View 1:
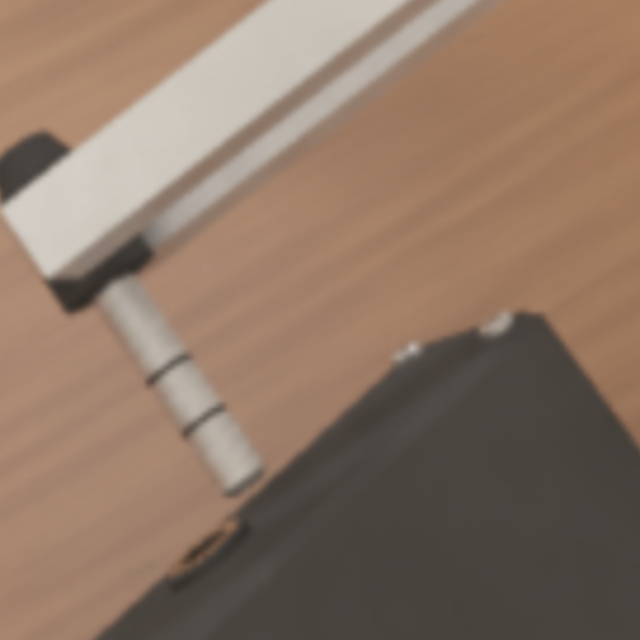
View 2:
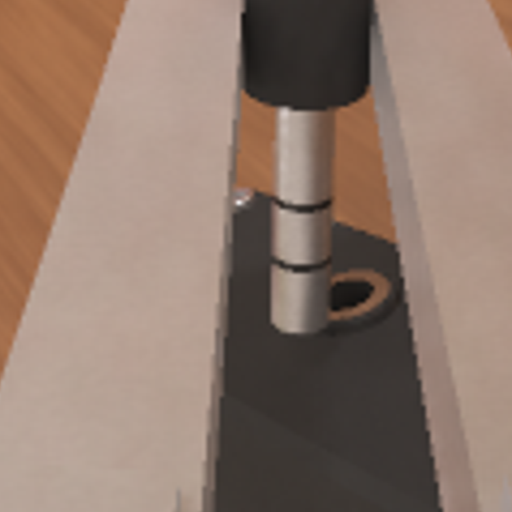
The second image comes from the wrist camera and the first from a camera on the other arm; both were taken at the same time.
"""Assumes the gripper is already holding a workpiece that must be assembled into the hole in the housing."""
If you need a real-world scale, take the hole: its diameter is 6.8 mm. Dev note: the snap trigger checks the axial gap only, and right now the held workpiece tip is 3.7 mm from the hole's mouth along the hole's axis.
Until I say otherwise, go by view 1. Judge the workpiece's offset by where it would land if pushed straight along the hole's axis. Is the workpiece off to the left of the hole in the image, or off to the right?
It's off to the right.

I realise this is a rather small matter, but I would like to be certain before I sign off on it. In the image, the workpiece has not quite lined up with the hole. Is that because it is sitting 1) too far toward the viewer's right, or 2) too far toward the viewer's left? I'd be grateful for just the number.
1

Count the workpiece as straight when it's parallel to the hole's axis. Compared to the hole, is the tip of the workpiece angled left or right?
Left.

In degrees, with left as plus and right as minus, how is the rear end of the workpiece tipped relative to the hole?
-2.8°

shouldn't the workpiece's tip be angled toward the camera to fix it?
no

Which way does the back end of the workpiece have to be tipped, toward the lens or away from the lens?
Toward the lens

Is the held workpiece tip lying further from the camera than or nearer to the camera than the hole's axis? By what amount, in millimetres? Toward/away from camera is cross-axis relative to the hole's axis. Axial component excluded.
nearer, 7.5 mm

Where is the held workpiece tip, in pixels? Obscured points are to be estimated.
x=248, y=487

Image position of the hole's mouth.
x=203, y=547

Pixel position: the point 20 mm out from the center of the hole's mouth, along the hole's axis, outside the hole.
x=105, y=417

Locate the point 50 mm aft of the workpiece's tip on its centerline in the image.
x=20, y=152

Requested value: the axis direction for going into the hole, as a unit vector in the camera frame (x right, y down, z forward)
[0.59, 0.80, 0.08]

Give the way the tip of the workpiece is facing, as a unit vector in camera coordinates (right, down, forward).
[0.58, 0.79, -0.18]

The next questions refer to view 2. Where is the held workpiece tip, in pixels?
x=300, y=326

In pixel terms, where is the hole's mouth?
x=346, y=294

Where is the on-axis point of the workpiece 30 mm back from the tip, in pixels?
x=305, y=86

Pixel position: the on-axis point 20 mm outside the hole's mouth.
x=304, y=155

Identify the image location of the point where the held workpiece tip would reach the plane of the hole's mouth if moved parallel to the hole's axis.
x=308, y=351

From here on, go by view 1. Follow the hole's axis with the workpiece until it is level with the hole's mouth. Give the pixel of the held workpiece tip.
x=267, y=511
